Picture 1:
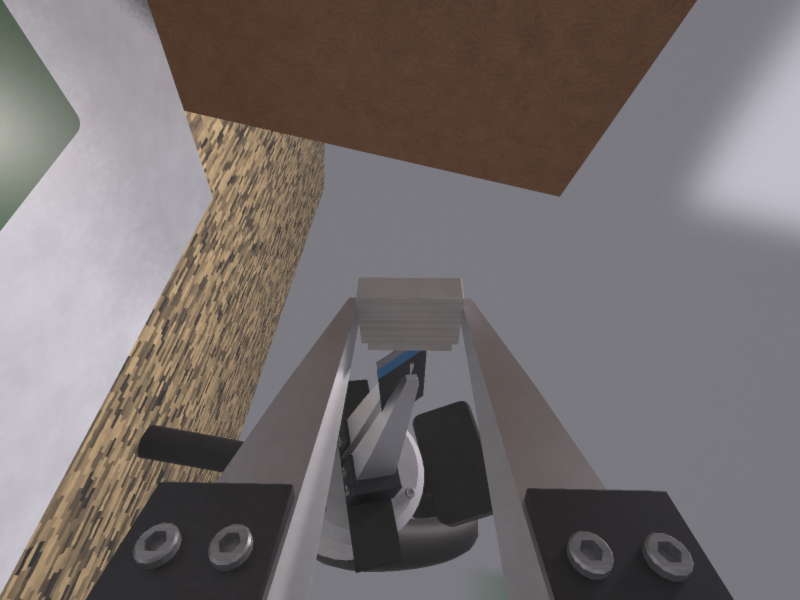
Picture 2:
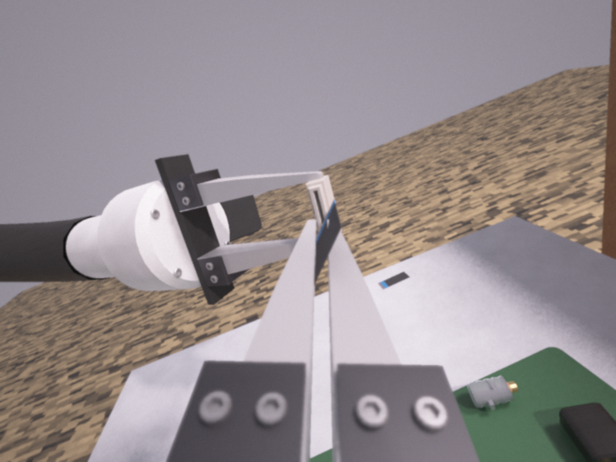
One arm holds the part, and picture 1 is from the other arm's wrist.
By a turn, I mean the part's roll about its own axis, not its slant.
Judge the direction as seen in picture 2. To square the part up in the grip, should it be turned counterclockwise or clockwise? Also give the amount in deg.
counterclockwise, 24°
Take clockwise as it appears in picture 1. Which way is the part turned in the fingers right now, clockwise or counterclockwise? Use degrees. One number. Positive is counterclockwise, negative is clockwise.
24
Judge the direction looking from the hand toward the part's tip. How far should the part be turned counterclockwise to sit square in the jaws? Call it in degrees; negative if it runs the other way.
24
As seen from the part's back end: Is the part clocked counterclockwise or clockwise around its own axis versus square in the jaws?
clockwise
